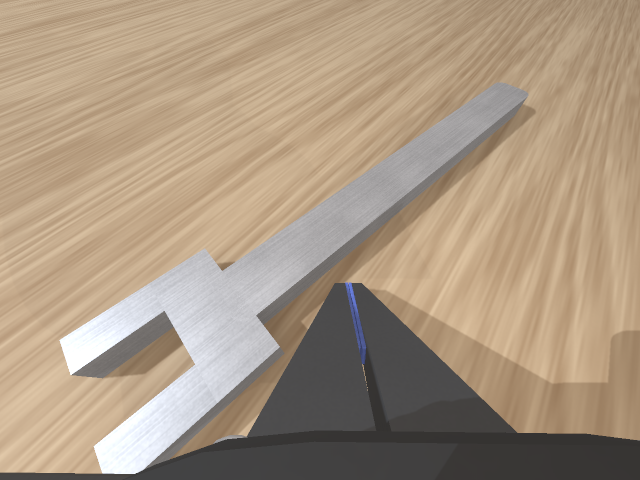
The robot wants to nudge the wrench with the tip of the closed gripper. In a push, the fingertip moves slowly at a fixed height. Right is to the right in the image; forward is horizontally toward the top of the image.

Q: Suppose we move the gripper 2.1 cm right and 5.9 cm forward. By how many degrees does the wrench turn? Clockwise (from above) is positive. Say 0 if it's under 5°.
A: 0

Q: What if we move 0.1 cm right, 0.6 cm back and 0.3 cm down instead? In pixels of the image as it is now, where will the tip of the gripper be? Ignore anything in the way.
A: (351, 308)

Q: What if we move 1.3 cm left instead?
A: (312, 288)
